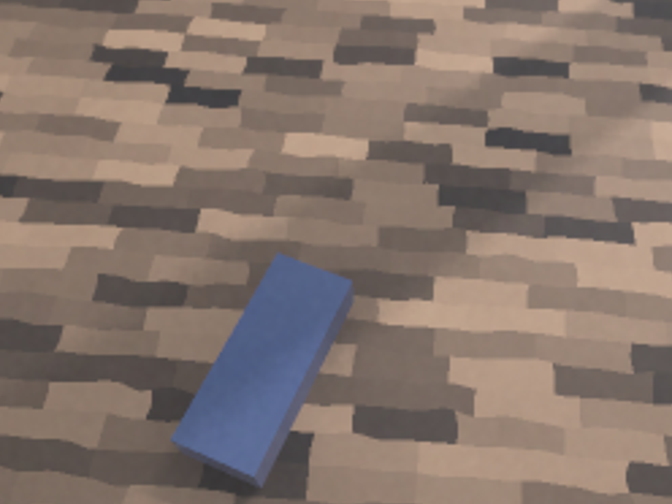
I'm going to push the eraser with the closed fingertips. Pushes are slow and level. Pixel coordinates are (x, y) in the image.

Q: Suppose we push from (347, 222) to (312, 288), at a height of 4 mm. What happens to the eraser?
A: It slides along with almost no turn.
